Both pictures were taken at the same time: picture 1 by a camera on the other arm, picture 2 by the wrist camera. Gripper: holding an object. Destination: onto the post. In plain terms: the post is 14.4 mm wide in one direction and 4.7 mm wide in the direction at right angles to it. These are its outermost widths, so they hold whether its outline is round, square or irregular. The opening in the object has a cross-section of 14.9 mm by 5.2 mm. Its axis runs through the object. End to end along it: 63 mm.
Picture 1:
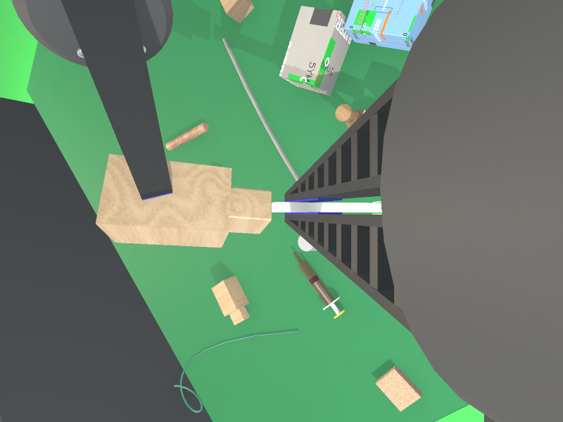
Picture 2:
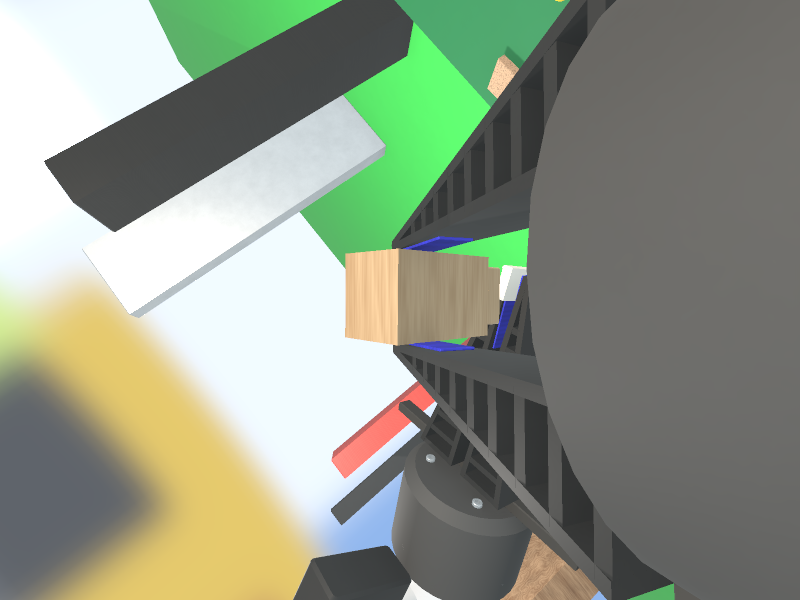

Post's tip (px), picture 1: (269, 207)
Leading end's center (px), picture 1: (265, 213)
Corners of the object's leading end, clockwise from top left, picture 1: (271, 190), (271, 220), (259, 234), (260, 208)
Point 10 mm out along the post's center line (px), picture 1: (249, 207)
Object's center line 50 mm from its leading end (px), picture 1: (147, 204)
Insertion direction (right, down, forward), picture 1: [0.97, 0.00, 0.26]
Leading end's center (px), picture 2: (486, 295)
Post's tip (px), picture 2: (501, 282)
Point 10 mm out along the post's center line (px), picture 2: (485, 281)
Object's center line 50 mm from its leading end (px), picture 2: (399, 296)
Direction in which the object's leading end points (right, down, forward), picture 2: [0.75, -0.02, 0.67]
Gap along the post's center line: 0.0036 m
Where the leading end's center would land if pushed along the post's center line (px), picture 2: (491, 295)
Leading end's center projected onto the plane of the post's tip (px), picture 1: (273, 213)
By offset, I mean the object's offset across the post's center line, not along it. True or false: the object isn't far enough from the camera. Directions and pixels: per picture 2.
False
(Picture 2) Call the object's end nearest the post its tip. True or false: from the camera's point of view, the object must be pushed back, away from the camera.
False
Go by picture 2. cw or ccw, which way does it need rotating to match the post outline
cw
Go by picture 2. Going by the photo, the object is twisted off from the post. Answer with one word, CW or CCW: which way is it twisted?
CCW
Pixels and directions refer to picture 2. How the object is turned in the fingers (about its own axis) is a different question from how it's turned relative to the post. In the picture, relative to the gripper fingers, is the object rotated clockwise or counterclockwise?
It's rotated clockwise.
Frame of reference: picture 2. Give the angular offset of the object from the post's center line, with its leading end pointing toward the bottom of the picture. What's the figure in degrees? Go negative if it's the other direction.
-1
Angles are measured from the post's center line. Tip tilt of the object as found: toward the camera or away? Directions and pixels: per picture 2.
As found, the tip is tilted 4° away from the camera.
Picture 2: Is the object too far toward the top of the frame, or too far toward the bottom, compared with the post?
Too far toward the bottom
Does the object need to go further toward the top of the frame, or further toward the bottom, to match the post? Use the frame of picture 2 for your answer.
Further toward the top
